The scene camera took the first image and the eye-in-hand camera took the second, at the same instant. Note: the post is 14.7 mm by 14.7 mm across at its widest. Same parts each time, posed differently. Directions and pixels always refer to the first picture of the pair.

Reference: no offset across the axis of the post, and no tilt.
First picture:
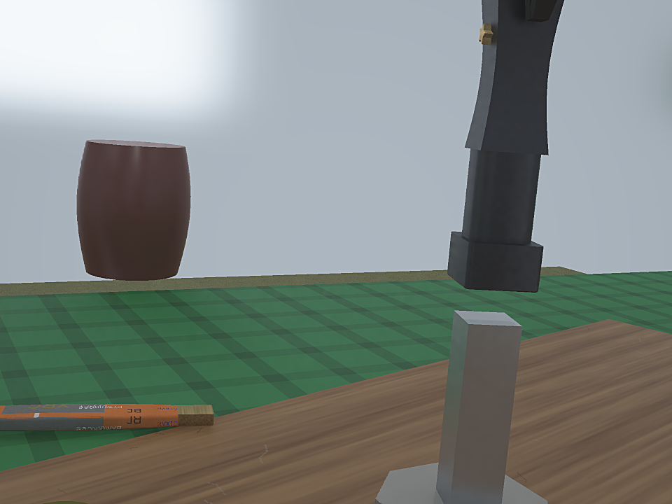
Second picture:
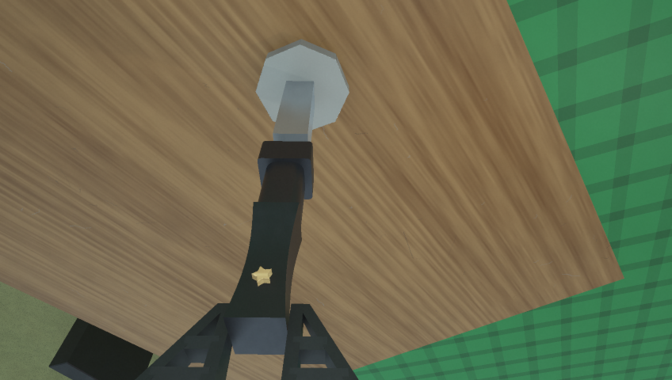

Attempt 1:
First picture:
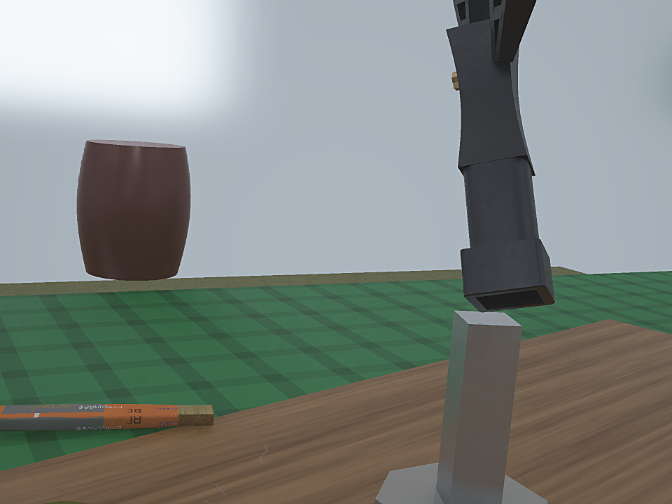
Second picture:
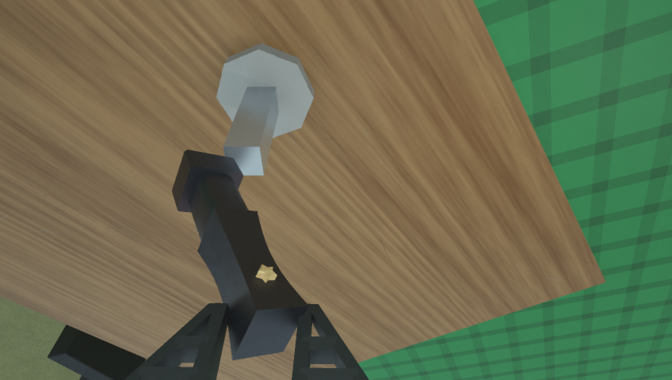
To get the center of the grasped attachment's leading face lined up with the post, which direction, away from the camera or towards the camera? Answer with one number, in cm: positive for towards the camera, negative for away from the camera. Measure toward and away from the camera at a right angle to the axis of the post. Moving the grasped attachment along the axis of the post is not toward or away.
-1.35
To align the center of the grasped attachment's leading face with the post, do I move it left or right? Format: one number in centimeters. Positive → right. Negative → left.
-0.55
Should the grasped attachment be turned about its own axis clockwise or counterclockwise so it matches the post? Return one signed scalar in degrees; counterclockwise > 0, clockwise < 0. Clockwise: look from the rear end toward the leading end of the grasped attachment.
29
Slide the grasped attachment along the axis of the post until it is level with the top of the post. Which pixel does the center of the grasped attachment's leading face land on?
(506, 332)
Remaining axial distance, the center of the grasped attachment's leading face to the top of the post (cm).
0.85 cm

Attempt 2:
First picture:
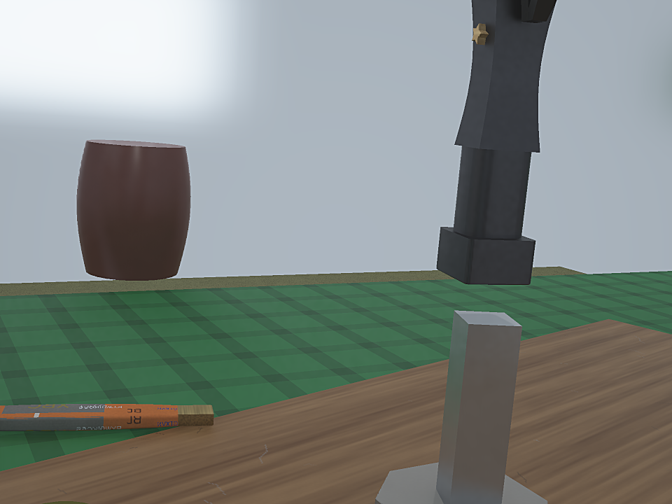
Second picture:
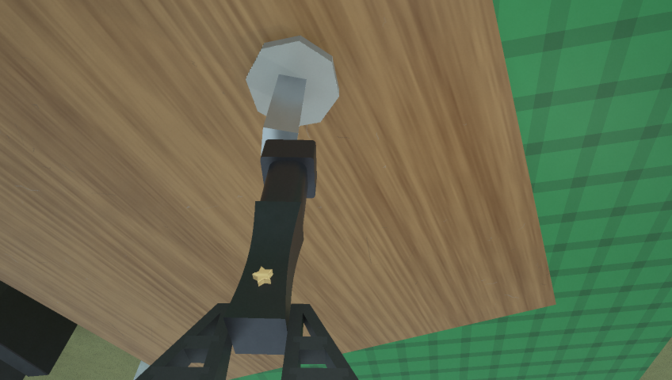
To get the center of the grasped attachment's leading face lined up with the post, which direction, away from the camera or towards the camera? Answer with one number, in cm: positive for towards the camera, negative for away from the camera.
0.61
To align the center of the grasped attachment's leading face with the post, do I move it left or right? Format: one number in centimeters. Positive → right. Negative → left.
0.26
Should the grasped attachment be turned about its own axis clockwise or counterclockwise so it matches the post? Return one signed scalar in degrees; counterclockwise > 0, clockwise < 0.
-10
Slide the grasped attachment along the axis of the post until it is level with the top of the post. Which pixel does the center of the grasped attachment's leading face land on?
(478, 312)
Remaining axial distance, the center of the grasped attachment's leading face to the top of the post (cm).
1.02 cm
